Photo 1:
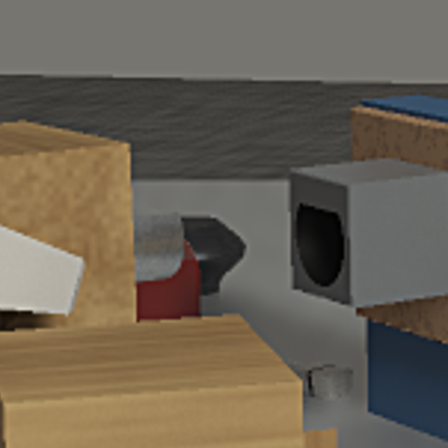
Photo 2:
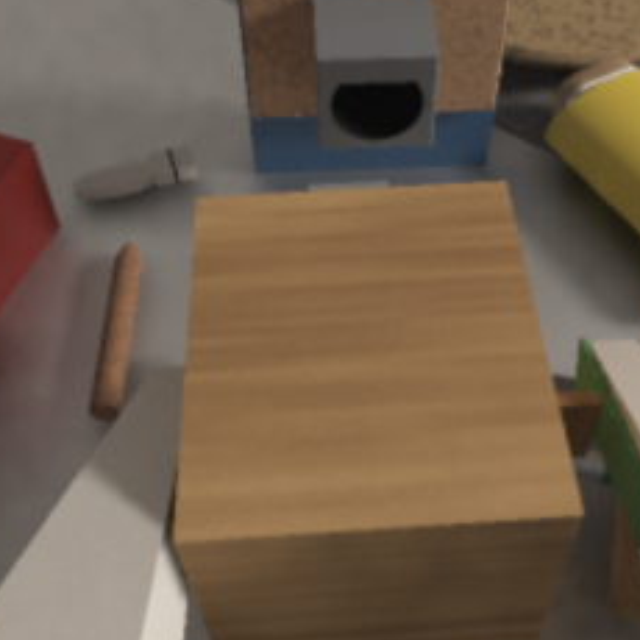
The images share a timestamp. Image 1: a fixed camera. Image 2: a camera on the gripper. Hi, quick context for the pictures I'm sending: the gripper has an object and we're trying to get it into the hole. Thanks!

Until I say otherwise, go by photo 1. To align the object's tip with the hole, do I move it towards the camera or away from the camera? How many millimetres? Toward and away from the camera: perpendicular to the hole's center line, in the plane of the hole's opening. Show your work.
Photo 1: tip at (164, 233), hole at (319, 237)
Photo 2: tip at (348, 201), hole at (377, 105)
Let g be the gap along the axis, d the offset away from photo 1's camera, and s the offset downward in photo 1
s ≈ -4.6 mm
In photo 1 it looks 28.8 mm out along the axis: 0.87 g + 0.49 d = 28.8
In photo 2 it looks -7.0 mm across the axis (right is positive): -1.0 d + 0.09 s = -7.0
Solving: g = 29.4 mm, d = 6.6 mm
Answer: 6.6 mm towards
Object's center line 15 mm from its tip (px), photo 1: (92, 242)
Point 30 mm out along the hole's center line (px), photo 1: (179, 256)
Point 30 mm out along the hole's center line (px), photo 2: (390, 215)
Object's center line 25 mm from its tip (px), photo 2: (357, 314)
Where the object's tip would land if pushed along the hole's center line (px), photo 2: (339, 94)
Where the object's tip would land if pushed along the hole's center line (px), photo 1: (300, 216)

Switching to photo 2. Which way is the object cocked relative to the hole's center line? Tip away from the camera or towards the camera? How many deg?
0 deg
